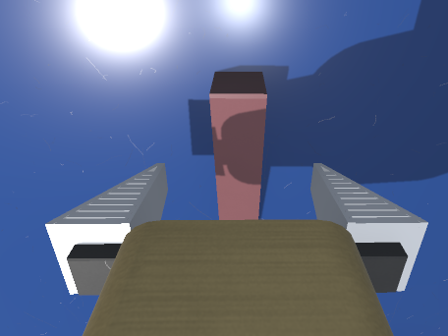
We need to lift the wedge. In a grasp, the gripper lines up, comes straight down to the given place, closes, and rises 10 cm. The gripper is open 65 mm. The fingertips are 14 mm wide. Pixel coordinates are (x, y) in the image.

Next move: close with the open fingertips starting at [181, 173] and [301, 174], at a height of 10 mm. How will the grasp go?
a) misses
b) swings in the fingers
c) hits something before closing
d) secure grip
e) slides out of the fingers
d
